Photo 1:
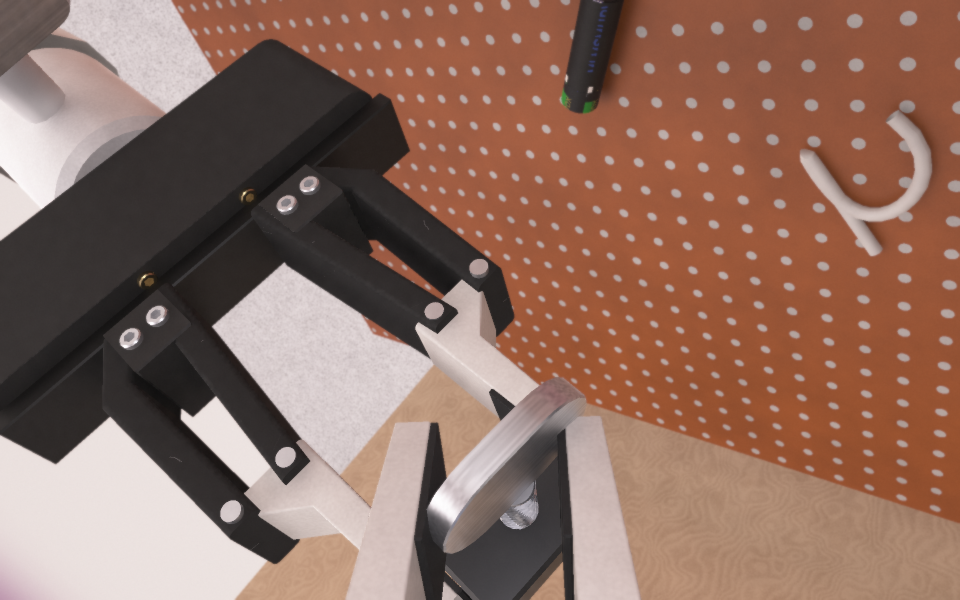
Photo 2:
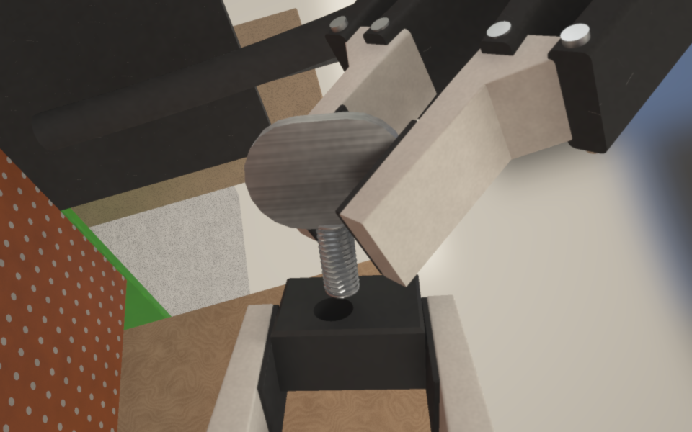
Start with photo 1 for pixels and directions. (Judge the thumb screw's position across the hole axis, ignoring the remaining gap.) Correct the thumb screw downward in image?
No

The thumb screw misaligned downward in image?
Yes

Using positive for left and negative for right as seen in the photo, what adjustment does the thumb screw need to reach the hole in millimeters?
+1.0 mm

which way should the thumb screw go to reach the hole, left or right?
left

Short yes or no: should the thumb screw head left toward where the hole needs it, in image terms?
Yes

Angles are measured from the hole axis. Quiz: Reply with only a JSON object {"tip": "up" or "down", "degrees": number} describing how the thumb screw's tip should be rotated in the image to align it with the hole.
{"tip": "up", "degrees": 2.0}
